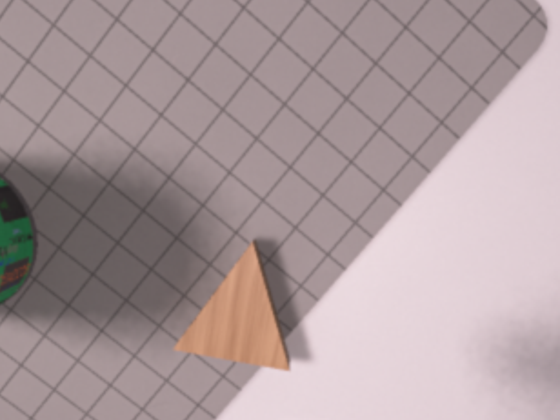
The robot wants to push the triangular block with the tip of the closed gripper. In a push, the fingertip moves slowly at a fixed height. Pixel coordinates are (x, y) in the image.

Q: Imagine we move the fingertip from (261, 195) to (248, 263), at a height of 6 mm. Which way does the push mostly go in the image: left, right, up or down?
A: down

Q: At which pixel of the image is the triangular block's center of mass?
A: (239, 317)

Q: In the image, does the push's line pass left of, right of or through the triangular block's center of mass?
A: Through it

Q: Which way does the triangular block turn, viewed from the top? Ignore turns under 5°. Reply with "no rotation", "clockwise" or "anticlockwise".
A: no rotation
